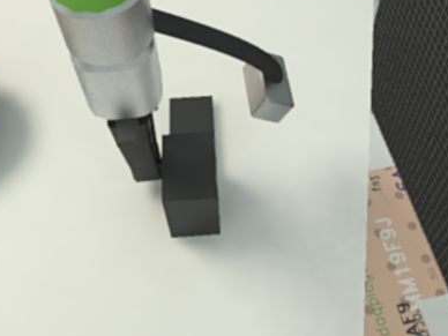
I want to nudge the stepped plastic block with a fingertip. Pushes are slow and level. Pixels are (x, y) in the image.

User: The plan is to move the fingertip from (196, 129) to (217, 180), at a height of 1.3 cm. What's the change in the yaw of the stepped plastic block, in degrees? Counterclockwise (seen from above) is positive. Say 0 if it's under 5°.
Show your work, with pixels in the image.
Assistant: In the image, it goes mostly down.
The center of mass is at (192, 176). Projected to the push's height, it's at (193, 185).
The push's line passes right of the center of mass.
Pushing down, right of the center of mass, turns it clockwise.
Answer: -14
